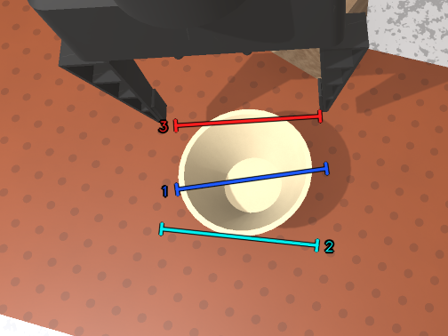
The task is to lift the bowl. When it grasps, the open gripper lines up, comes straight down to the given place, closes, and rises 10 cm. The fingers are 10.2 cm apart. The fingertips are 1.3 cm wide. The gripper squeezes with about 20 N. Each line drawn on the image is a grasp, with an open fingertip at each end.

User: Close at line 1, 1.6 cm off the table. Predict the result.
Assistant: It's held firmly, and lifts cleanly.
